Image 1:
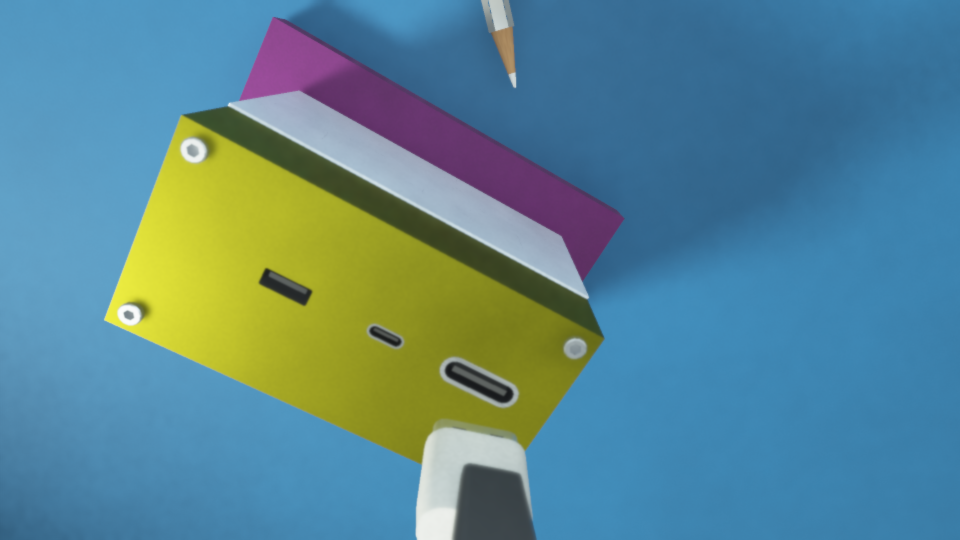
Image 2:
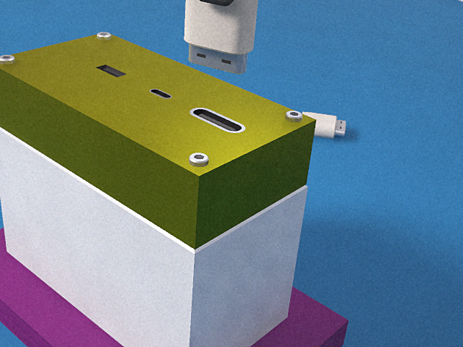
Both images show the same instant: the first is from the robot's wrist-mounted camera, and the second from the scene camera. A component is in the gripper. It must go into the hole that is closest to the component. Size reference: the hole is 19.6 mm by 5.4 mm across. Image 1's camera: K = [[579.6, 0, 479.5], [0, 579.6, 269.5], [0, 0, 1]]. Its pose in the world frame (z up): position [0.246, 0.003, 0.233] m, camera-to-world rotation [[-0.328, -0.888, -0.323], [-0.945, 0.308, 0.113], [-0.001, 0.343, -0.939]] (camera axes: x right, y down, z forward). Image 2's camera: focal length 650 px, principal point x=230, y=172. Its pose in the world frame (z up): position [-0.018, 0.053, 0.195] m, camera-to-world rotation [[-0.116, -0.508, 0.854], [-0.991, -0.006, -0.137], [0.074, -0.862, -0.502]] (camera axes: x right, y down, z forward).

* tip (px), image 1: x=475, y=434
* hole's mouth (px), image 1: x=479, y=382
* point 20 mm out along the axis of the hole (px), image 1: x=479, y=429
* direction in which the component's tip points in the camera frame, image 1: [0.00, -0.34, 0.94]
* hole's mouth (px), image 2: x=217, y=119
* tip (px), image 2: x=216, y=65
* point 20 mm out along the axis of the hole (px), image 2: x=221, y=61
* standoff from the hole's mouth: 1.9 cm
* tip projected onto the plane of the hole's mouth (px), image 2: x=213, y=121
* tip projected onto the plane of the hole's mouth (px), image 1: x=476, y=388
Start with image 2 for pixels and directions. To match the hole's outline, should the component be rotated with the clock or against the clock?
with
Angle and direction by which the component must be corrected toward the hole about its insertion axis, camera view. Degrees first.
16° clockwise
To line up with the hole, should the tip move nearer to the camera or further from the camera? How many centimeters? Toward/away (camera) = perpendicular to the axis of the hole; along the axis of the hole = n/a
0.2 cm further
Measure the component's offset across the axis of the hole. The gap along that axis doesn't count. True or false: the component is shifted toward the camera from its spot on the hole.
True
